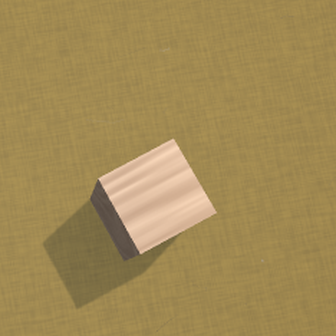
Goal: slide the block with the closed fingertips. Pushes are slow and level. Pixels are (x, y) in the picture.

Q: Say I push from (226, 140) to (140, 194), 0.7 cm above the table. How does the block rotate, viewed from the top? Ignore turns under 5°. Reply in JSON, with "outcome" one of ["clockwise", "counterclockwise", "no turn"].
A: {"outcome": "counterclockwise"}
